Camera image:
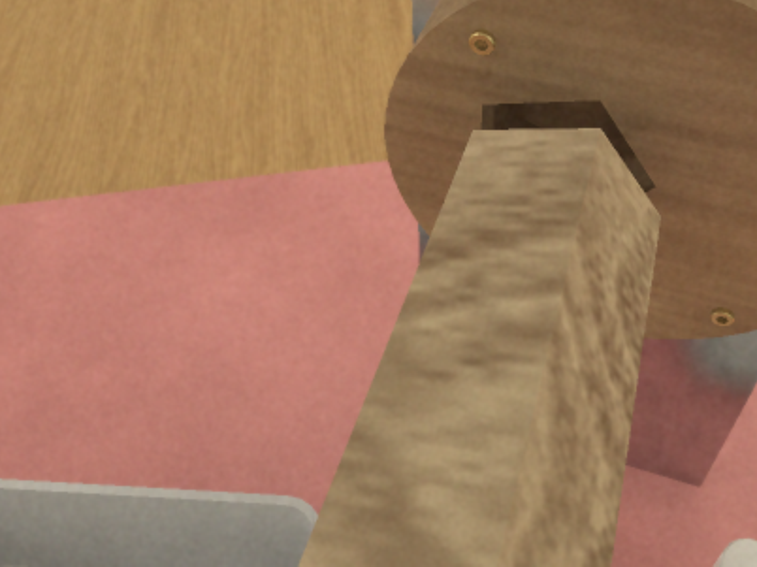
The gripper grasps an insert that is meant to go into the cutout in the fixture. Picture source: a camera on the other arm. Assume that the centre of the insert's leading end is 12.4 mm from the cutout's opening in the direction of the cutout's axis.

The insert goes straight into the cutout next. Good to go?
No. Swing the insert's back end 2 degrees towards the camera, pivoting on its tip. Shift the insert 1 mm left and 6 mm away from the camera. Then slide it straight in.
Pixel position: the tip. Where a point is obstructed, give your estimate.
[555, 187]
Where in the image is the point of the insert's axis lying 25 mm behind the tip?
[525, 294]
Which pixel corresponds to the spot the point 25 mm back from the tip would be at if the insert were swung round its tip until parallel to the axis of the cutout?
[524, 290]
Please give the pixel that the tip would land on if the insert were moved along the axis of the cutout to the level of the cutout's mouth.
[567, 144]
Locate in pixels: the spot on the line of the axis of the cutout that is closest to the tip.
[544, 206]
